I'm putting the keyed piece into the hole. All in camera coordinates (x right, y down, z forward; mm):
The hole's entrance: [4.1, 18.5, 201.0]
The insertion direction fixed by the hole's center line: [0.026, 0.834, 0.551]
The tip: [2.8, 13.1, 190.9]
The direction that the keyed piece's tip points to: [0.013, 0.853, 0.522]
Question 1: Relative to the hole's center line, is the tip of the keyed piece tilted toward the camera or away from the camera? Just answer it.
toward
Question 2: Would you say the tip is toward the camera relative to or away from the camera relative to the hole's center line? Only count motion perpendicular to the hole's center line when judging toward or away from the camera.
toward
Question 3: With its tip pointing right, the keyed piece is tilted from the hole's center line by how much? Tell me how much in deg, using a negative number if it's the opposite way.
-0.7
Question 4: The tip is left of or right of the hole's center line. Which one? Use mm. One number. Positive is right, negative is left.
-1
